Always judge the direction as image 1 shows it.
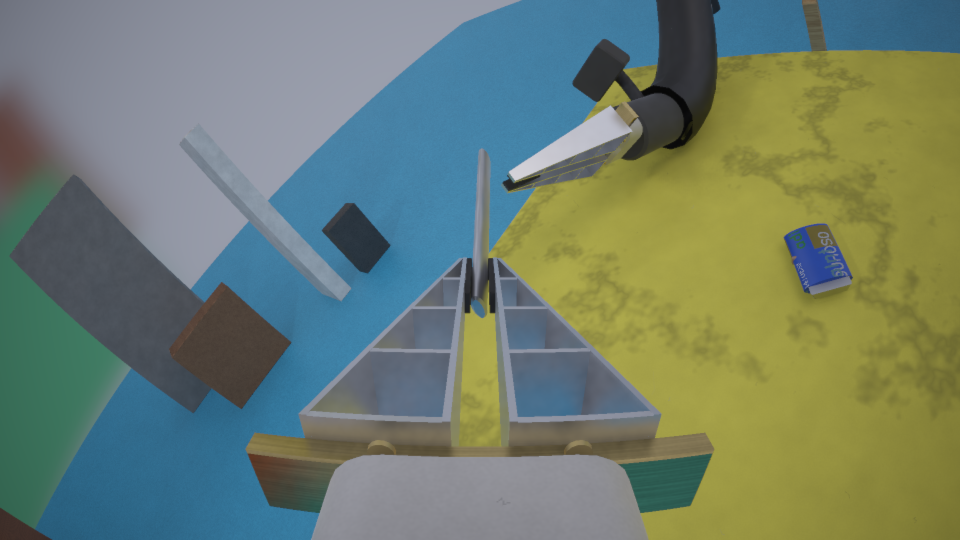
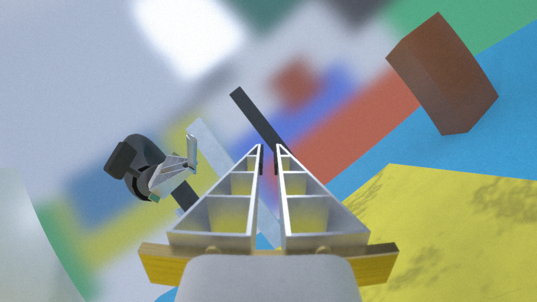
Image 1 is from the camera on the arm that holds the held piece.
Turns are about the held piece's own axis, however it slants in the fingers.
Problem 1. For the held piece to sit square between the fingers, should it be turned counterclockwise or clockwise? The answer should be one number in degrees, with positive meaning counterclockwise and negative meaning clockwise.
-14
